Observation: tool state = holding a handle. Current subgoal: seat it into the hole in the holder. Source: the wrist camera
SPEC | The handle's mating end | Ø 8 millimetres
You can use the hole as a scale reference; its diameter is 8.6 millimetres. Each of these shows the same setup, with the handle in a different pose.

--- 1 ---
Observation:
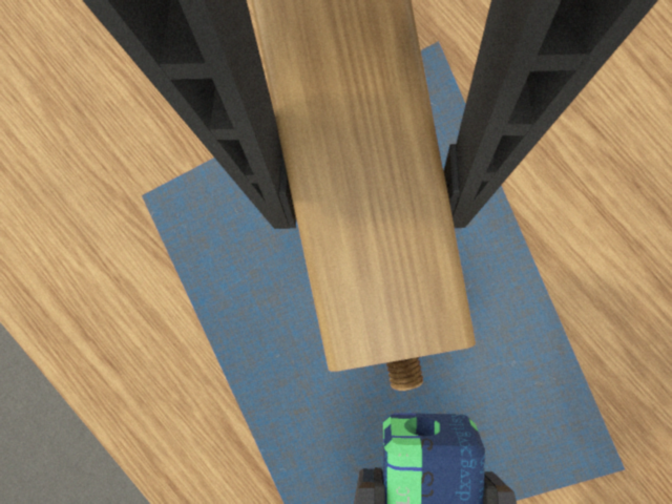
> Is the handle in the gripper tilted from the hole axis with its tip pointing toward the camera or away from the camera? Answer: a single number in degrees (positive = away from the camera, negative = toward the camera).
-3
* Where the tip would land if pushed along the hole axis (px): (406,426)

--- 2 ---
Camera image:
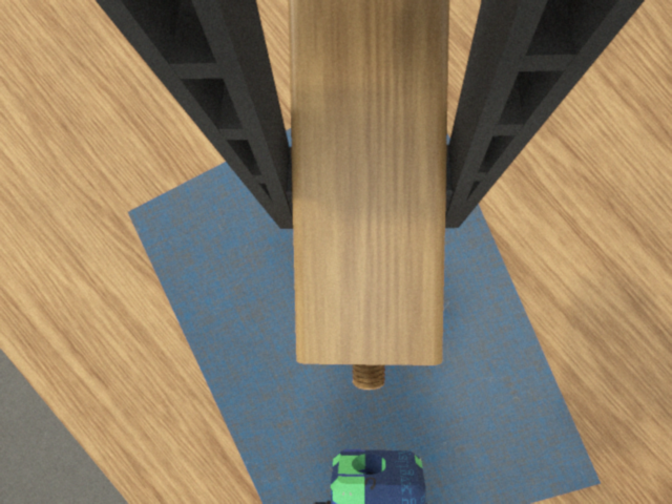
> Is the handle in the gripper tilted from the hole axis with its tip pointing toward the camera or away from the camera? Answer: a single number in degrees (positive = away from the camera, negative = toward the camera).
0
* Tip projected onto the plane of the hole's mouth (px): (368,463)

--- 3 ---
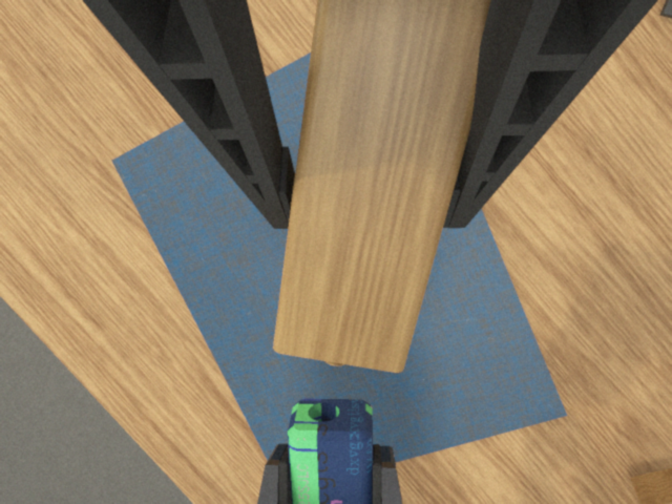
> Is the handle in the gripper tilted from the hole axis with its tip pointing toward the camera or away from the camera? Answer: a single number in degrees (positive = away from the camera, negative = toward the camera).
12
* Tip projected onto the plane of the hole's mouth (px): (336,411)

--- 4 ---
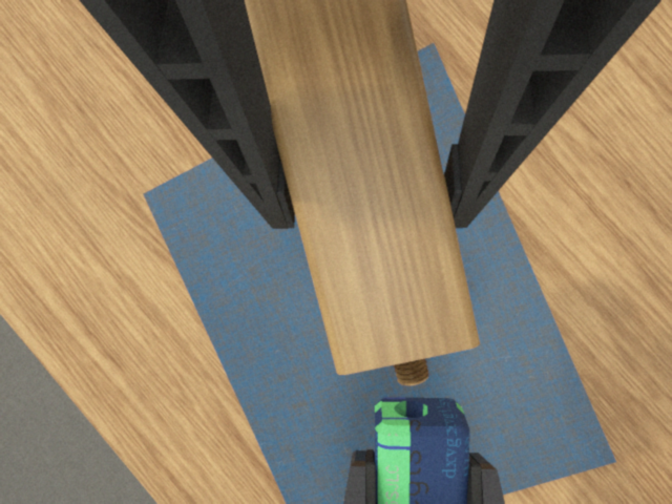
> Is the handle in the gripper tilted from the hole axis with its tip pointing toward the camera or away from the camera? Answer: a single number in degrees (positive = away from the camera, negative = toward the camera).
2
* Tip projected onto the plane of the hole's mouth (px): (412,417)

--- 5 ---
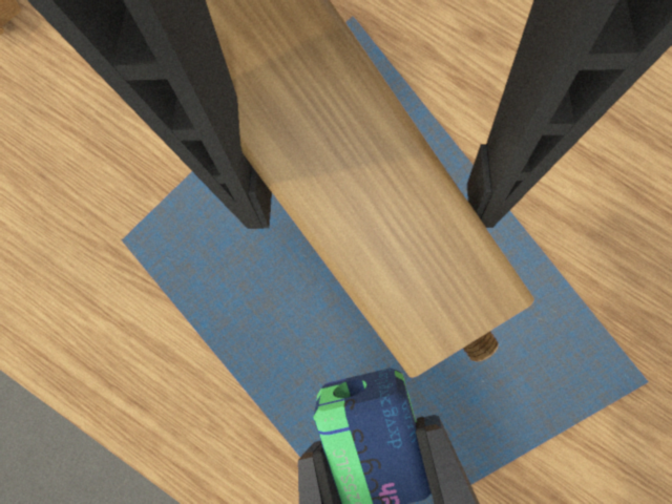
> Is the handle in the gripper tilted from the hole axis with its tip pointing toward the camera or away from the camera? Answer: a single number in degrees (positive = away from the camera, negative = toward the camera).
1
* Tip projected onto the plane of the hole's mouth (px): (485,356)

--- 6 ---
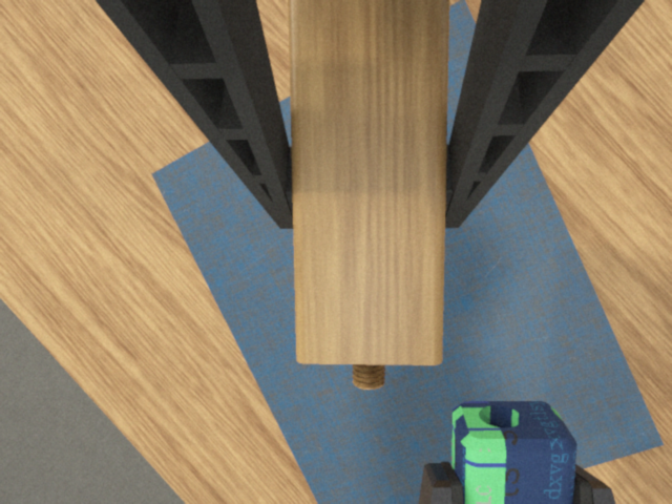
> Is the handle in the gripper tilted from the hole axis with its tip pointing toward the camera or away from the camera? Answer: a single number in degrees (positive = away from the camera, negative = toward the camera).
-3
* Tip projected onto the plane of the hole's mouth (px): (368,384)
